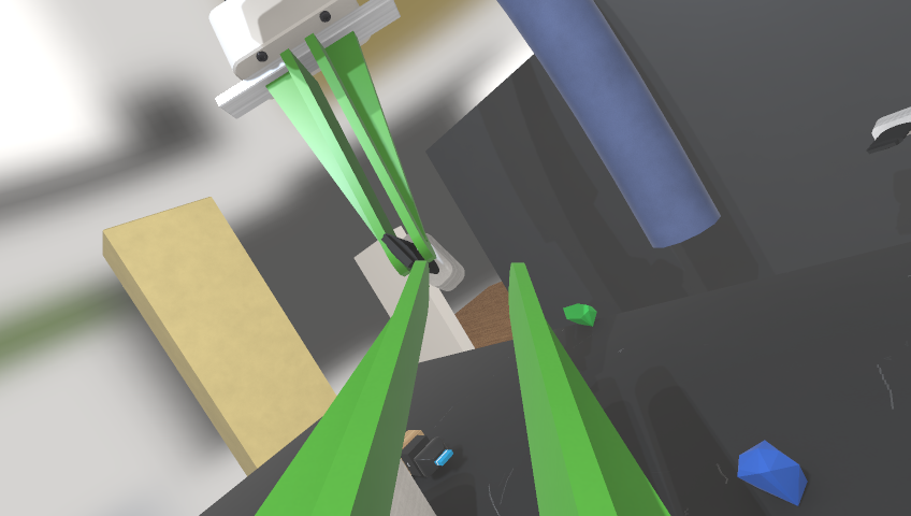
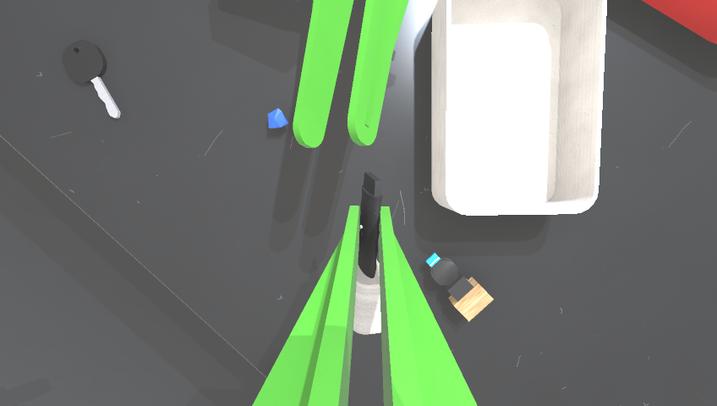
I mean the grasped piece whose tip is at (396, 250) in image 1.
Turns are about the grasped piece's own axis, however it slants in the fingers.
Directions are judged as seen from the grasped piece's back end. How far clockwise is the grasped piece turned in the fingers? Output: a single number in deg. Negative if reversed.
17
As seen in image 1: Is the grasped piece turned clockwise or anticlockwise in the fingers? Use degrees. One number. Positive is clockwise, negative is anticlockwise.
-17
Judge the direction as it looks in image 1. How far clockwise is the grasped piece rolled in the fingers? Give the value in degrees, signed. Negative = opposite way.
-17
